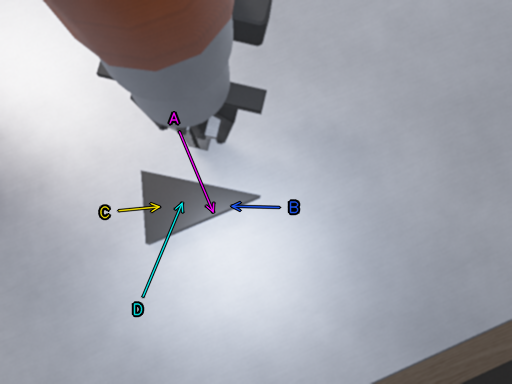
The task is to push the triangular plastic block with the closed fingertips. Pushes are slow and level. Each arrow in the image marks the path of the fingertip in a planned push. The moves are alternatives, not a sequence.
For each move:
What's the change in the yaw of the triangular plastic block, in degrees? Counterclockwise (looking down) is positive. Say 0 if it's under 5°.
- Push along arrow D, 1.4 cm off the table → -36
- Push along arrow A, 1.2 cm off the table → -33
